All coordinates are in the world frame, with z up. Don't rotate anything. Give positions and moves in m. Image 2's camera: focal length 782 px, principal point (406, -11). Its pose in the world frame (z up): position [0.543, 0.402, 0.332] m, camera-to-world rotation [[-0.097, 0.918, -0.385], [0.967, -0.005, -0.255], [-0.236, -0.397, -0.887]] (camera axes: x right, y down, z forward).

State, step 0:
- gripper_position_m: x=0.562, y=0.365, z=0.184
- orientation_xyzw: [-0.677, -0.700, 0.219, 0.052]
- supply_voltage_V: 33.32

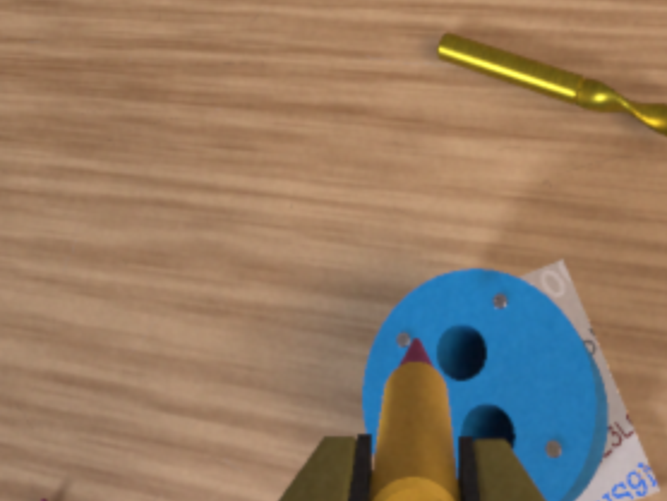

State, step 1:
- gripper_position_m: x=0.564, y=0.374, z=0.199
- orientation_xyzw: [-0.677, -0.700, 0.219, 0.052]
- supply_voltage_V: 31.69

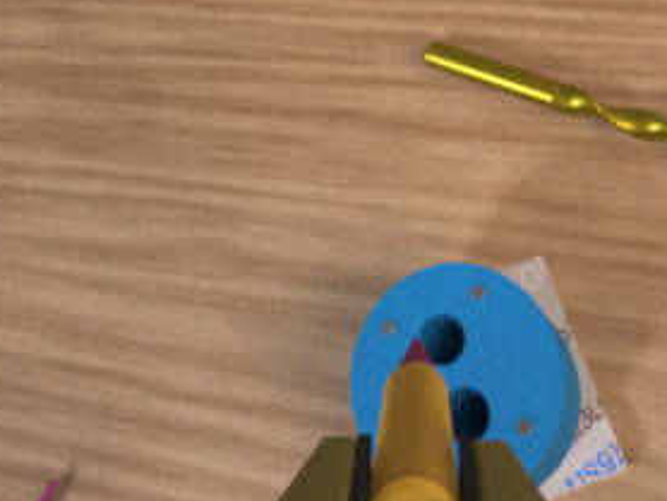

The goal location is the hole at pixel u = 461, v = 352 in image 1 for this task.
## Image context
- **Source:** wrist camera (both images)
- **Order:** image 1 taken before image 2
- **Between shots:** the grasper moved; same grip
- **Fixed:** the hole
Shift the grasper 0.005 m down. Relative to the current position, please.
x=0.000, y=0.000, z=-0.005

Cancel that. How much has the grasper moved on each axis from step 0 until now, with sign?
x=0.002, y=0.009, z=0.015
